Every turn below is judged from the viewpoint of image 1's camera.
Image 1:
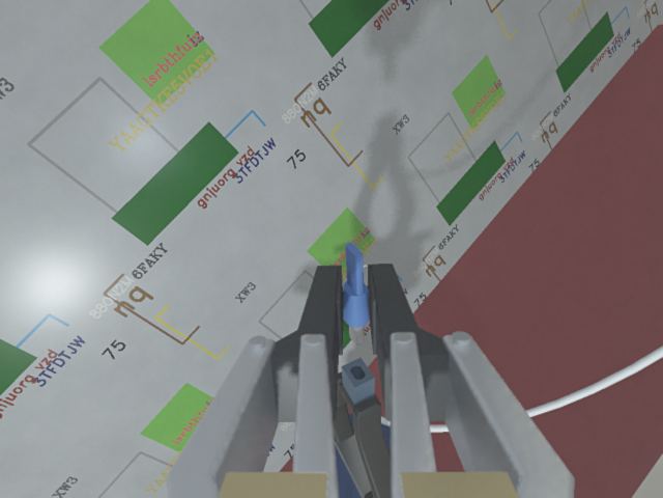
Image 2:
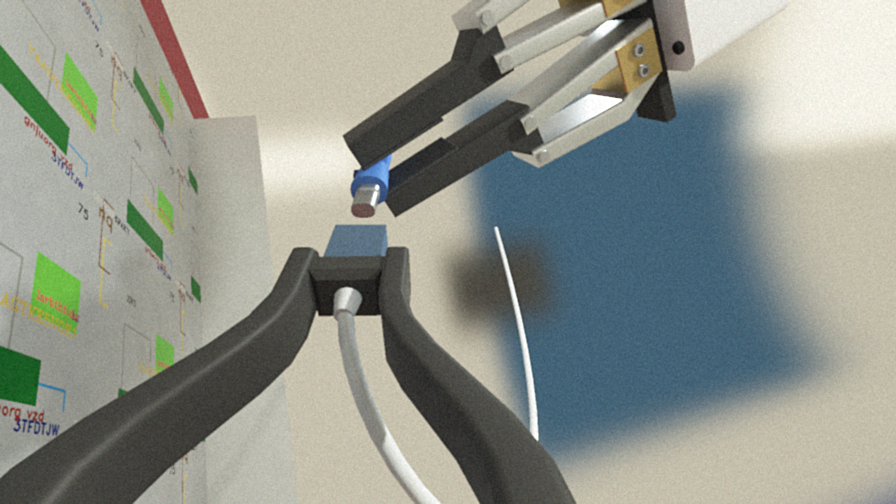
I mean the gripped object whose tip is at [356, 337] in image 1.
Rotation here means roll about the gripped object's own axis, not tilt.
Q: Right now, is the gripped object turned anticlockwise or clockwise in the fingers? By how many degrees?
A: Anticlockwise, 27.7 deg
